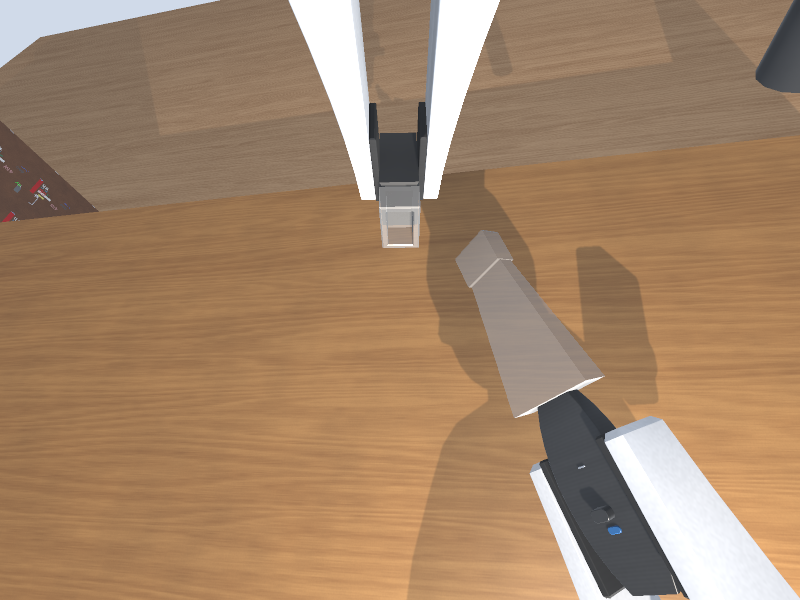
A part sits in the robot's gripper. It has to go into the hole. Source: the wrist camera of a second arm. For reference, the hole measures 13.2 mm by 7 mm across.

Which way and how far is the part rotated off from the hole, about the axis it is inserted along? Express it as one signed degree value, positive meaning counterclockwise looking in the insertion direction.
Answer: -30°
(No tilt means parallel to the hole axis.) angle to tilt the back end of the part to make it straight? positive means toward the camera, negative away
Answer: +3°
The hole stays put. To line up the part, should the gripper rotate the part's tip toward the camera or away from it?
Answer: Rotate the tip 3° away from the camera.
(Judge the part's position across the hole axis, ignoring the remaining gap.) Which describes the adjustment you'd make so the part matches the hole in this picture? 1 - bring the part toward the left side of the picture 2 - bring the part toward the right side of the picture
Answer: 1
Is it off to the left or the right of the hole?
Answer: right
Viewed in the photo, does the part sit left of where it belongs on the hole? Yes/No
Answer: No
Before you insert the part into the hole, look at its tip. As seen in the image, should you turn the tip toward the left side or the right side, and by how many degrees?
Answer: The right side, 17 degrees
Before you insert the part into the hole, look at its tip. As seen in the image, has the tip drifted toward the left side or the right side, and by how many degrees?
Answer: The left side, 17 degrees
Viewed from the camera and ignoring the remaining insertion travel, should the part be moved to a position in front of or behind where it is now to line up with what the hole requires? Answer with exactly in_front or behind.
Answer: in_front
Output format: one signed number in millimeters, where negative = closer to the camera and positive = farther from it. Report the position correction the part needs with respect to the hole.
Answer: -3.6
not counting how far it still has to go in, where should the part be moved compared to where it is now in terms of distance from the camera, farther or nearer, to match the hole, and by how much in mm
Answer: nearer, 3.6 mm
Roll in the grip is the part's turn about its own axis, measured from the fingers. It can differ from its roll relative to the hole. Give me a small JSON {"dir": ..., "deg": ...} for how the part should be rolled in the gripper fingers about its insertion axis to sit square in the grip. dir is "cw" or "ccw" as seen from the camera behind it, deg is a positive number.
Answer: {"dir": "ccw", "deg": 9}
